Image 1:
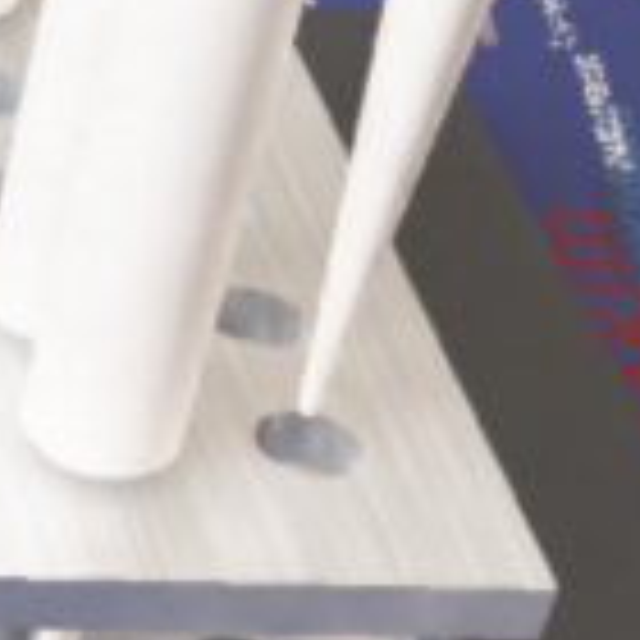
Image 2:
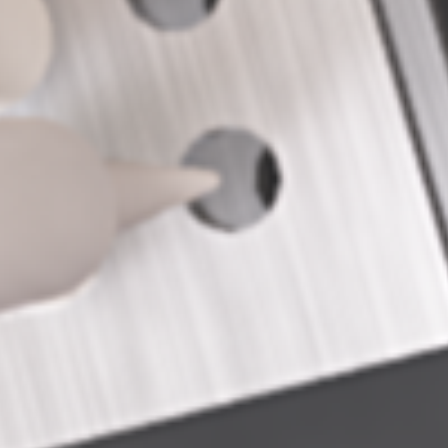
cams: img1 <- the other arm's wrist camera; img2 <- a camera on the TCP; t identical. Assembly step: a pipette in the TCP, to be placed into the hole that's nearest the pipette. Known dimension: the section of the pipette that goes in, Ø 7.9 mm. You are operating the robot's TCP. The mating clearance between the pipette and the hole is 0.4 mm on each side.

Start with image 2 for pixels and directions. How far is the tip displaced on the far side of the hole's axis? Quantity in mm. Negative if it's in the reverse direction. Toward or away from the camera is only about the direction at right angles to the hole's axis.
0.8

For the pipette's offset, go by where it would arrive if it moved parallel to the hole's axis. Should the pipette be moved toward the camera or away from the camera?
toward the camera

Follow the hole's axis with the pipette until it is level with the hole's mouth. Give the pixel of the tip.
(220, 179)

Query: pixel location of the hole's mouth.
(229, 179)

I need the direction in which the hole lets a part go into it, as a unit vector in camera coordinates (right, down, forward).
[0.39, 0.02, 0.92]

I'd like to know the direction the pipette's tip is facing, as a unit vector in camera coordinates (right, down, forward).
[0.39, -0.02, 0.92]

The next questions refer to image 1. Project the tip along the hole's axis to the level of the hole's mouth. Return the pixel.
(298, 441)

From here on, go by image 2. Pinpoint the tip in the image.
(209, 180)

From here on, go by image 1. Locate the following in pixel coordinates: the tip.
(308, 408)

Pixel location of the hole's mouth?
(307, 443)

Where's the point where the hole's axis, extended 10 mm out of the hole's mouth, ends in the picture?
(339, 339)

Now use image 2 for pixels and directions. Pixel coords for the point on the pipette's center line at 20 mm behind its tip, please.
(136, 192)

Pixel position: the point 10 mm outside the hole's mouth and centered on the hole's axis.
(195, 179)
